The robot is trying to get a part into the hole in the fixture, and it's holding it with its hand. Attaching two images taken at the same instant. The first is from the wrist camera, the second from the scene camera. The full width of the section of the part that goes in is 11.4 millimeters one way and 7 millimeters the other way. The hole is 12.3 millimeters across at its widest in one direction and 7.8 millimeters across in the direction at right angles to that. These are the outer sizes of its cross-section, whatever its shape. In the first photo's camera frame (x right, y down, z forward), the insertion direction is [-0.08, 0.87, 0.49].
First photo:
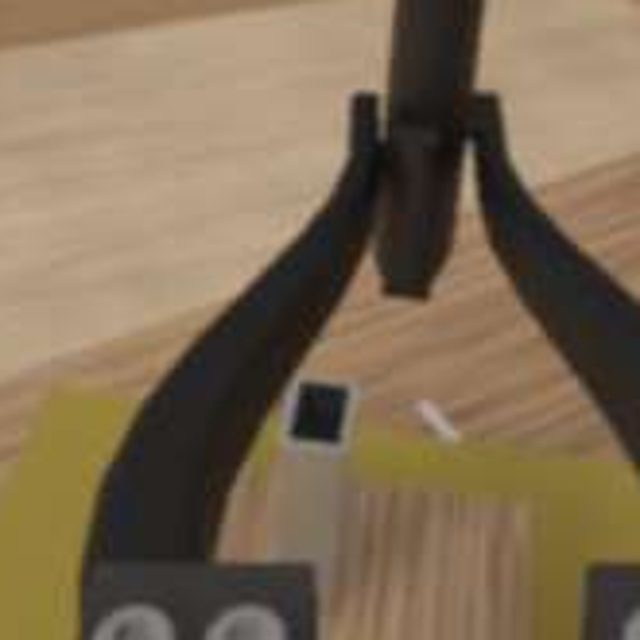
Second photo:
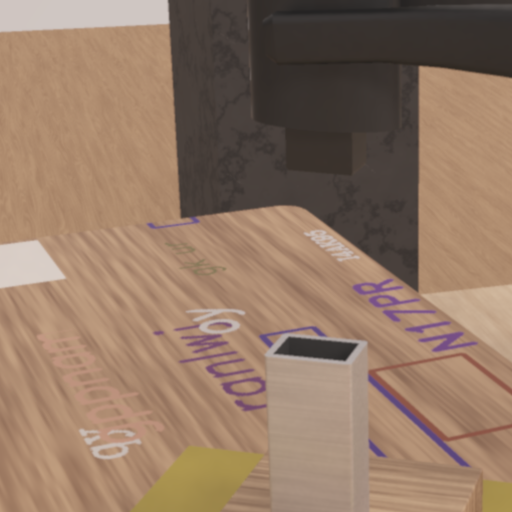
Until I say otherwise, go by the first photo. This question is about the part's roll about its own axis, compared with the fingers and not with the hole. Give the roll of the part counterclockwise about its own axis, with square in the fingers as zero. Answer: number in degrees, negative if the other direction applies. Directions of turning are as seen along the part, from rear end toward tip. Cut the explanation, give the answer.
-9
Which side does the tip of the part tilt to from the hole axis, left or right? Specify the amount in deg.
0°
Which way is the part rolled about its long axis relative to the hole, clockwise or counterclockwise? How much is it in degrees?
Clockwise, 3°
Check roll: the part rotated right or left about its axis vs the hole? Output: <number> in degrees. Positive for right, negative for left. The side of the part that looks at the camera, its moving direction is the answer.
-3
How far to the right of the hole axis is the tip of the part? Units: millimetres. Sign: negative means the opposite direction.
+11.4
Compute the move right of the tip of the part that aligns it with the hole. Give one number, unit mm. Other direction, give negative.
-11.4
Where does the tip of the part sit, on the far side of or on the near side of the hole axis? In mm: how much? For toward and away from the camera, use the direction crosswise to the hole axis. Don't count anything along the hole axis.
Far side, 0.6 mm
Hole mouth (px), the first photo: [319, 412]
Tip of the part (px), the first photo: [410, 274]
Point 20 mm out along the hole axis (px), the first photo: [327, 311]
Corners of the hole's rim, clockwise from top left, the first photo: [300, 380], [350, 386], [339, 445], [287, 438]
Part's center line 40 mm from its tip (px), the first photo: [437, 30]
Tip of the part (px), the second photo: [326, 167]
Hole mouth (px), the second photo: [316, 348]
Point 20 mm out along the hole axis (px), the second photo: [313, 232]
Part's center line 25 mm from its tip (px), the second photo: [323, 14]
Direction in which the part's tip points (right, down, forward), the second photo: [-0.01, 0.93, 0.36]
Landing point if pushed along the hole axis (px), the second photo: [330, 323]
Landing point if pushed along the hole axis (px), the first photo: [394, 416]
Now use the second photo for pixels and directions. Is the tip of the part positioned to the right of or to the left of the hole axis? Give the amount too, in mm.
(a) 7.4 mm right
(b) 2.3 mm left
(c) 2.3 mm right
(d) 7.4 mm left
c
